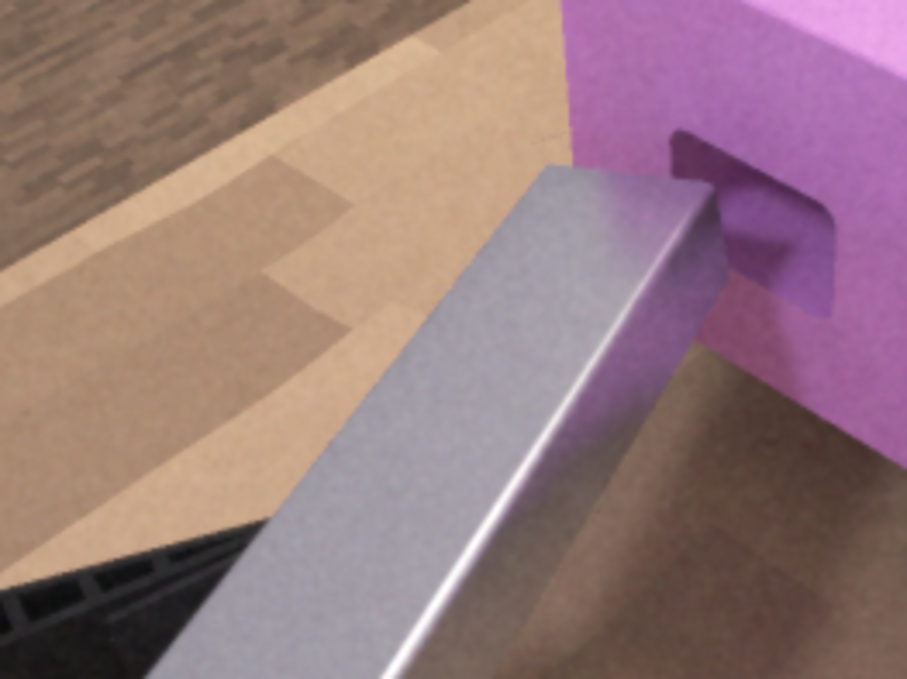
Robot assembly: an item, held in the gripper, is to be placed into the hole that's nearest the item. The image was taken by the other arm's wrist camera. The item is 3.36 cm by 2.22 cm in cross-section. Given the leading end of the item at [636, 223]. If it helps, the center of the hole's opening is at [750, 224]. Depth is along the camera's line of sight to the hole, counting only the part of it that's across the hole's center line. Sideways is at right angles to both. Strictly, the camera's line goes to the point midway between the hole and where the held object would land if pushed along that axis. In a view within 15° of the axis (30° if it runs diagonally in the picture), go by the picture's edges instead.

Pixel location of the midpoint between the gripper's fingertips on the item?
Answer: [373, 654]
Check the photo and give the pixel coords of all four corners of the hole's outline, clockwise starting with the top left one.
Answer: [669, 121], [837, 211], [832, 327], [672, 235]
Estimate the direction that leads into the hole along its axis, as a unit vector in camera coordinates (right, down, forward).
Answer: [0.65, -0.48, 0.60]
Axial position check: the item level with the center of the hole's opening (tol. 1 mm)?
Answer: no
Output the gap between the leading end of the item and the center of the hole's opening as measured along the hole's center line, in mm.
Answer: 13.2 mm
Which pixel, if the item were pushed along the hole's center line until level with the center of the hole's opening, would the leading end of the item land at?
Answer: [685, 188]
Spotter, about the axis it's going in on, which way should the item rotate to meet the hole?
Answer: Clockwise
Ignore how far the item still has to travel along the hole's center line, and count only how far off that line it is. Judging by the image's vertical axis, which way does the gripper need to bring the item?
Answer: Down
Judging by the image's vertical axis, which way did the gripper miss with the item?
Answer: Up
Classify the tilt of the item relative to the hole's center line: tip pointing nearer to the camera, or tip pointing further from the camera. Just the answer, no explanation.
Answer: further
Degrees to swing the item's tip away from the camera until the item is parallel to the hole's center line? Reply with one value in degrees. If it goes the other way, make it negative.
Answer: -14
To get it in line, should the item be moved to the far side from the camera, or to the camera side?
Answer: To the camera side, 9.5 mm.
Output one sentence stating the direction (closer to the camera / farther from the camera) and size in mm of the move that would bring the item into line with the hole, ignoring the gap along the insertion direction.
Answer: Move it 9.5 mm closer to the camera.
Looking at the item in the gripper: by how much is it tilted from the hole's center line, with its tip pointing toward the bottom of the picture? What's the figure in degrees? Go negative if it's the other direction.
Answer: -14
